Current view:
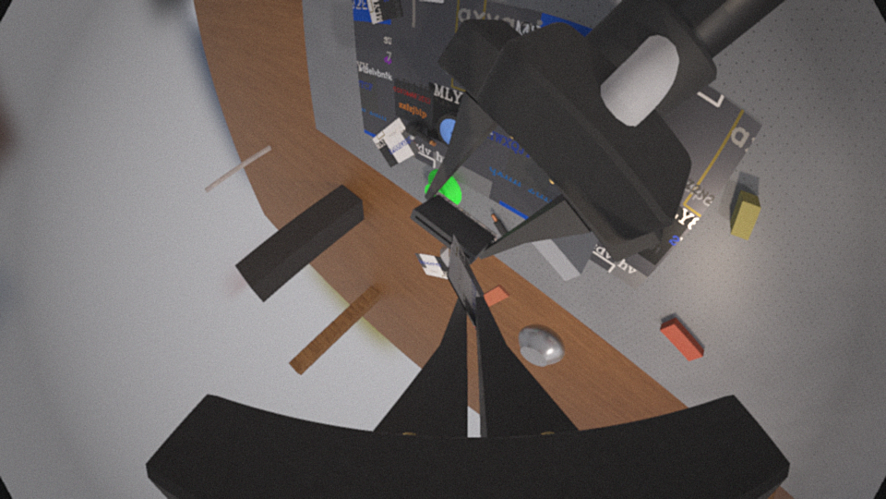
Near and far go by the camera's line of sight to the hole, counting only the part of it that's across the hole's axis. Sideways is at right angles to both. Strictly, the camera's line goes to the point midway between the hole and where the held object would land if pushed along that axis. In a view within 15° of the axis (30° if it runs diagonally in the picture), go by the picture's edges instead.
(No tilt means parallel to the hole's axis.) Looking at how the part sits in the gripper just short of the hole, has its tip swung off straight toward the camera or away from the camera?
Its tip has swung 31° away from the camera.

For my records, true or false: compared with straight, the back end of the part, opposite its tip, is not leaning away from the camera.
True

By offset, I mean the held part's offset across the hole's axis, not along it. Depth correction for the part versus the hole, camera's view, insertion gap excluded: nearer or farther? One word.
farther

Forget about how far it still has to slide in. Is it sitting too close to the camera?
Yes

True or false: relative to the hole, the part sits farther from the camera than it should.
False

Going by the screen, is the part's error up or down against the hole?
The error is down on the screen.

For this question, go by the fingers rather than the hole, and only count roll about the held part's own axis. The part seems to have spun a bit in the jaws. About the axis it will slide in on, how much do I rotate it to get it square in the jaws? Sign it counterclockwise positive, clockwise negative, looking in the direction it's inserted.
-26°

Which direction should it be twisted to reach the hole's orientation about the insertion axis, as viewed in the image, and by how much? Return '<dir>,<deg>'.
counterclockwise,34

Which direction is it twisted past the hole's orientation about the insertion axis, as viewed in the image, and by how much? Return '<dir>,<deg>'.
clockwise,34

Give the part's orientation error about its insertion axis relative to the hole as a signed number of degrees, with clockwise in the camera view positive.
34°
